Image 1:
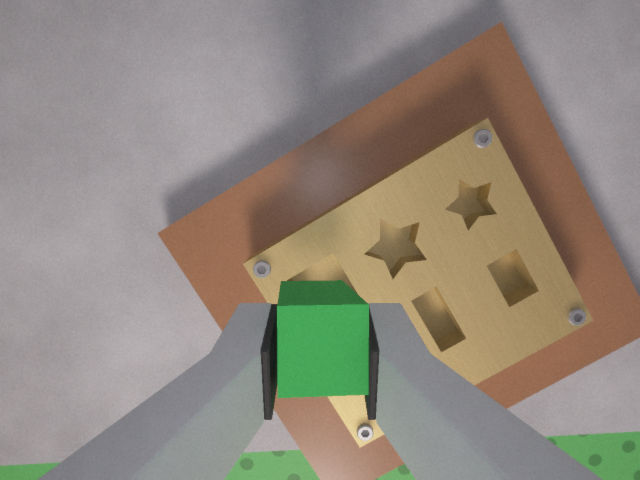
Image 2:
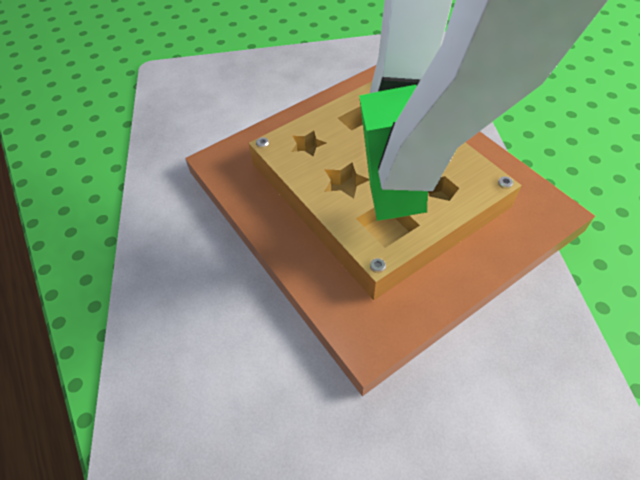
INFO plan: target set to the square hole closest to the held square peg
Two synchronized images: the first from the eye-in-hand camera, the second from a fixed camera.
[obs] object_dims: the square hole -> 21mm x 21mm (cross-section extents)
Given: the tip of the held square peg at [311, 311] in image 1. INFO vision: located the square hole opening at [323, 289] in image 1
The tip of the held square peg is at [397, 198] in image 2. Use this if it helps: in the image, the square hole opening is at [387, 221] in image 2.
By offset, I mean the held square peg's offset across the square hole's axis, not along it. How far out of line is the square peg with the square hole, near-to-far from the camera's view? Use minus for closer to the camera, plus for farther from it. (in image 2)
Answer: -4 mm
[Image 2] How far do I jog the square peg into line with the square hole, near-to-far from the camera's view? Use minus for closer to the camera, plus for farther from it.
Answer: +4 mm
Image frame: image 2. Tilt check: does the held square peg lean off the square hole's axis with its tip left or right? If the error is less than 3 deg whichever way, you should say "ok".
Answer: Right
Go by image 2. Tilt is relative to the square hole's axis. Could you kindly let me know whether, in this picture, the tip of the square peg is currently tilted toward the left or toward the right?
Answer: The tip is tilted toward the right.
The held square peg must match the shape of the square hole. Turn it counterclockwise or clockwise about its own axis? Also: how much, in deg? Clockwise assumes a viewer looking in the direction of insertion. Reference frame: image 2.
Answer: Counterclockwise, 31 deg
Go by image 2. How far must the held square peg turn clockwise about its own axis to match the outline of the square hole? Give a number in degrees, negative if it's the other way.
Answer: -31
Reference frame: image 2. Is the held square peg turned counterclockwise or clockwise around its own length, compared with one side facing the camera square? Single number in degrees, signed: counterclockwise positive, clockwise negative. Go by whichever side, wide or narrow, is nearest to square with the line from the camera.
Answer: +8
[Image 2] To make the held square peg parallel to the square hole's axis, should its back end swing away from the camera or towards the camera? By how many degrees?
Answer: Towards, 2 deg
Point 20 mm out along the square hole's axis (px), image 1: [324, 304]
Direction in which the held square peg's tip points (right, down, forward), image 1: [-0.08, -0.02, 1.00]
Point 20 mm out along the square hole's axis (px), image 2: [391, 193]
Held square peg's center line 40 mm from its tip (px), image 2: [393, 122]
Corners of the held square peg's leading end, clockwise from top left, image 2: [369, 185], [417, 177], [427, 212], [376, 220]
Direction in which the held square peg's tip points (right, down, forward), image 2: [0.17, 0.62, 0.76]
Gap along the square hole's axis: 0.021 m
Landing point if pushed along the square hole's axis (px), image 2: [393, 228]
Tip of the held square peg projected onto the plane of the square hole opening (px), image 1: [312, 293]
